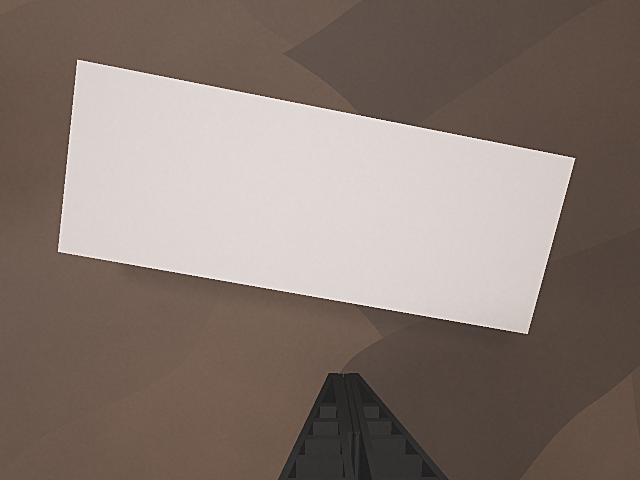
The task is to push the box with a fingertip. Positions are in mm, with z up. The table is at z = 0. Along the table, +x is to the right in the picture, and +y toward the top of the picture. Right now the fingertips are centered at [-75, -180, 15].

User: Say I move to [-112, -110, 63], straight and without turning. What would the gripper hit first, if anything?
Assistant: Nothing
